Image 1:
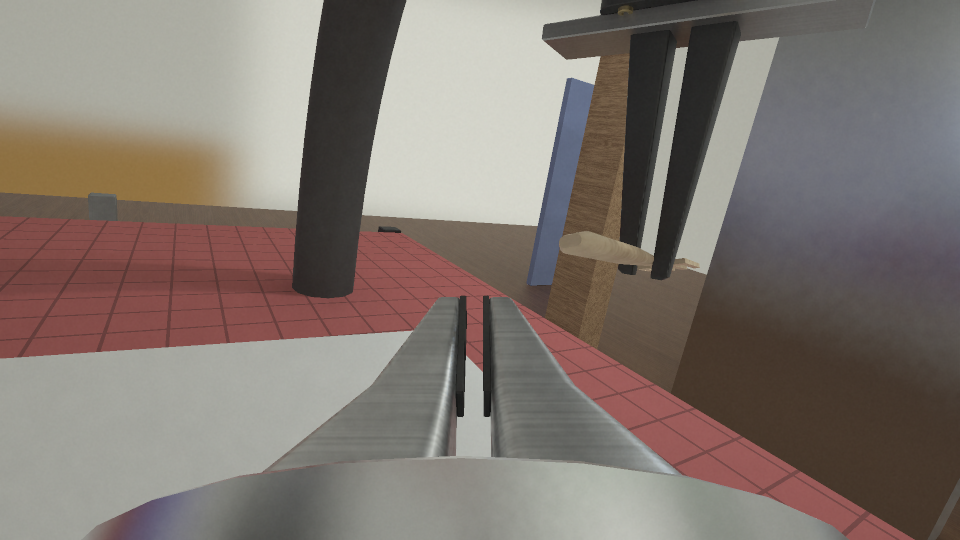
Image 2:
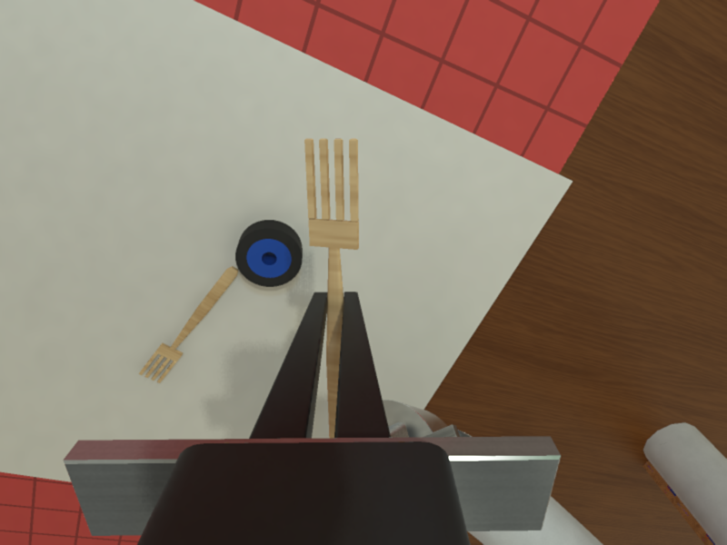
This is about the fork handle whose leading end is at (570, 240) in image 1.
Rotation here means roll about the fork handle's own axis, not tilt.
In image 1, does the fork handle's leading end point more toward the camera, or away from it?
Toward

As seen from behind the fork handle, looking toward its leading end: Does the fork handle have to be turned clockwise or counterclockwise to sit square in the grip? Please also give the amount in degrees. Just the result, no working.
18 deg counterclockwise
